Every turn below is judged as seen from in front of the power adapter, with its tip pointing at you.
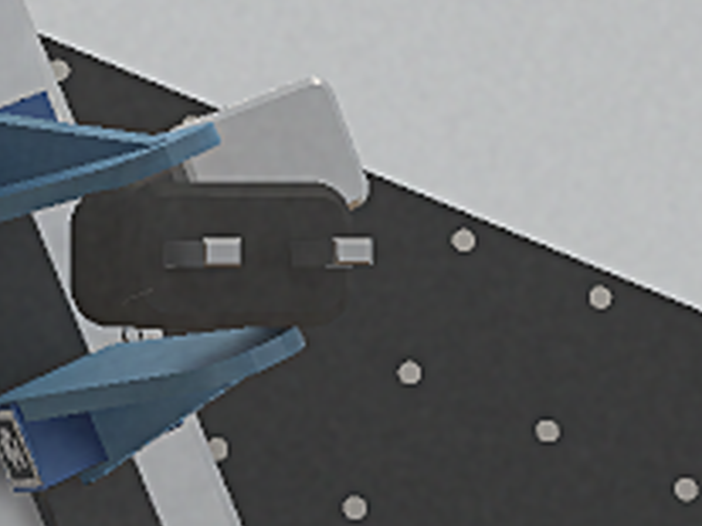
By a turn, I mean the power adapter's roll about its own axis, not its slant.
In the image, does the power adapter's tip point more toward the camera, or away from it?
Toward
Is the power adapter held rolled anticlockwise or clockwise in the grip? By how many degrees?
22° clockwise
